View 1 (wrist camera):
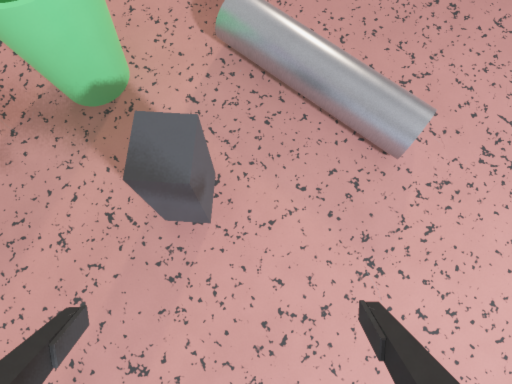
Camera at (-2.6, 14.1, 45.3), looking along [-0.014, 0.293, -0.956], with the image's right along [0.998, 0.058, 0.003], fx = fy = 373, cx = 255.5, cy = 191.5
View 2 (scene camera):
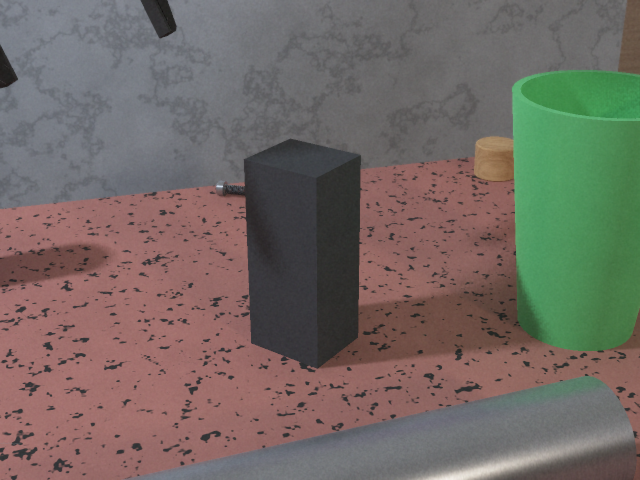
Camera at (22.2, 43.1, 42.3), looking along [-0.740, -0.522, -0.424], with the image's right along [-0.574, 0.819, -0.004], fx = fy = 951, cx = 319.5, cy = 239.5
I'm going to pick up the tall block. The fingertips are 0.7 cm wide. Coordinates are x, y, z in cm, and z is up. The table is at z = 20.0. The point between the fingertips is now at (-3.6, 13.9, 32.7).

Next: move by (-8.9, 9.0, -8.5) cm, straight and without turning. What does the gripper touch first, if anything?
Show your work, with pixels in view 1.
Path of the gripper's tip: (223, 312) to (102, 148)
Height above the table: 12.7 cm to 4.2 cm
After 11.5 cm, a finger hits the tall block at (200, 164).
Answer: The tall block
